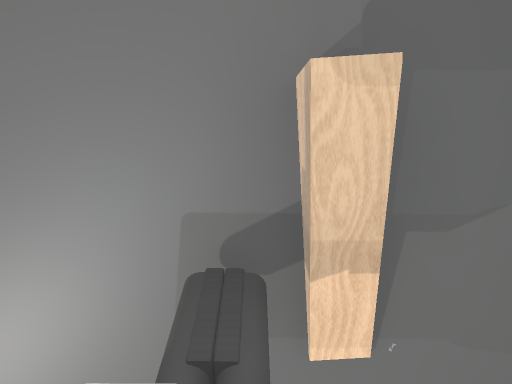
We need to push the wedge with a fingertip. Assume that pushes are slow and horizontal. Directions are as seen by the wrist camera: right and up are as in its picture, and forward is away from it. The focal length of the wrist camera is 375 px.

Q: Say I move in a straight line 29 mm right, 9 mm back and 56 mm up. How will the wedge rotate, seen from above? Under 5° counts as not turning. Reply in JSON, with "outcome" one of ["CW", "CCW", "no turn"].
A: {"outcome": "CW"}

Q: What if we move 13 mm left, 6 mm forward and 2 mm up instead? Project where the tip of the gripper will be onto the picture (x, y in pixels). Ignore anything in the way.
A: [191, 277]

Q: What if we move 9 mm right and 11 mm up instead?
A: [251, 255]
